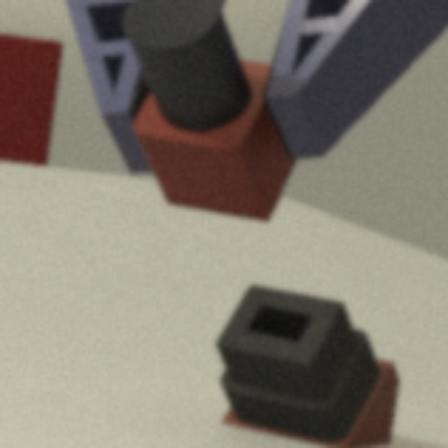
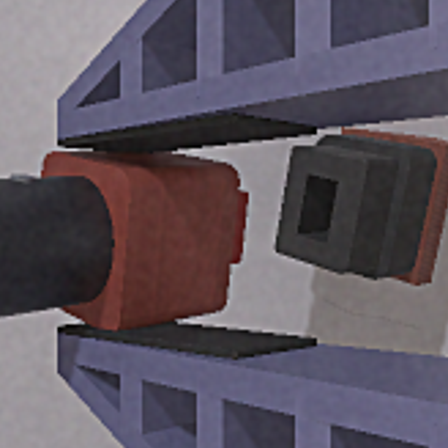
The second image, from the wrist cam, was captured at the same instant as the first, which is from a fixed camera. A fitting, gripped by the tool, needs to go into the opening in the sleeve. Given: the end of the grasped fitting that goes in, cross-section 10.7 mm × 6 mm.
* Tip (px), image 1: [248, 205]
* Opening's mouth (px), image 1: [279, 323]
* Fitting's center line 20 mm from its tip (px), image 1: [218, 131]
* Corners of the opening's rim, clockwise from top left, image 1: [260, 304], [313, 315], [298, 341], [245, 330]
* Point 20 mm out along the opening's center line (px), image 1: [250, 250]
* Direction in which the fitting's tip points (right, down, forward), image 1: [0.27, 0.61, 0.74]
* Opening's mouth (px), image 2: [317, 208]
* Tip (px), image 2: [231, 223]
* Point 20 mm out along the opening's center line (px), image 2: [244, 214]
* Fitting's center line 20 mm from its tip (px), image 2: [128, 234]
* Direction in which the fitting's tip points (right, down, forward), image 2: [0.80, -0.08, 0.59]
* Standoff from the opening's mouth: 27.8 mm
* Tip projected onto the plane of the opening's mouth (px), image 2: [335, 214]
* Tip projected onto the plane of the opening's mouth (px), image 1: [288, 307]
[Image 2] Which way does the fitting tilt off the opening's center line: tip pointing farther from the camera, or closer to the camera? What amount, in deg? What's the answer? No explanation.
3.2° closer
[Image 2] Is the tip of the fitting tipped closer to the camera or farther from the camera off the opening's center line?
Closer
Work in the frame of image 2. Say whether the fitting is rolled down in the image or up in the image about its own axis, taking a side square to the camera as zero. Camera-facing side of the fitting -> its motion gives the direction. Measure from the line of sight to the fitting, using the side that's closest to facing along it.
Down
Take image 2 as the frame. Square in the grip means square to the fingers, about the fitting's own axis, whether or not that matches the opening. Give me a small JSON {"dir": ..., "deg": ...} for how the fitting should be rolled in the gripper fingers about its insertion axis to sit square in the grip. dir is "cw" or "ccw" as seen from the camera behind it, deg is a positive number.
{"dir": "ccw", "deg": 12.7}
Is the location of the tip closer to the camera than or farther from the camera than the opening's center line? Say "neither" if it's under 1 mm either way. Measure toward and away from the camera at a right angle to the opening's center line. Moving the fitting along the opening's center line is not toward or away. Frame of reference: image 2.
Closer
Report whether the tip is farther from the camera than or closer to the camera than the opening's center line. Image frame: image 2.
Closer
